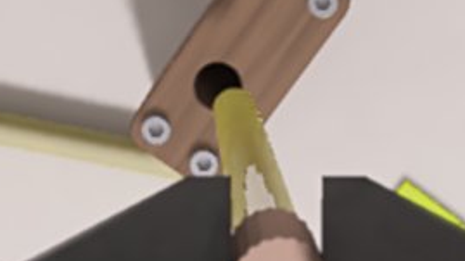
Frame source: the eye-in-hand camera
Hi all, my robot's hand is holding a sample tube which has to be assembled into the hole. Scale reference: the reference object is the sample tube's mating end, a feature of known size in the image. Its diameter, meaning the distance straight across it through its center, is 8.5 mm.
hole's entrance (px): (217, 85)
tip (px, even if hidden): (234, 109)
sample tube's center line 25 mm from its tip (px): (242, 138)
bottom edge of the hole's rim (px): (218, 109)
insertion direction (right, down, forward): [0.00, -0.31, 0.95]
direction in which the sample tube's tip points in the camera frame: [-0.09, -0.32, 0.94]
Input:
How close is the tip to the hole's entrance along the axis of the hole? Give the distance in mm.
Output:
Hard to tell when looking along the axis: roughly 5 to 30 mm. A side view would settle it.
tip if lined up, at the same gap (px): (212, 102)
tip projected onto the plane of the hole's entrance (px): (238, 92)
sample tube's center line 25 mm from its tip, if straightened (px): (229, 137)
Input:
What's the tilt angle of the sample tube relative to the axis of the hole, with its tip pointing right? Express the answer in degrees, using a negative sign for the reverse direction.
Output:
-5
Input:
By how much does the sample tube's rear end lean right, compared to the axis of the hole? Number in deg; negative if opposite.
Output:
5
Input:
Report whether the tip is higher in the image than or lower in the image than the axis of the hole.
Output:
lower
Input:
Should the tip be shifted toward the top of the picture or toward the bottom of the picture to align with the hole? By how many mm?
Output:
1.3 mm up
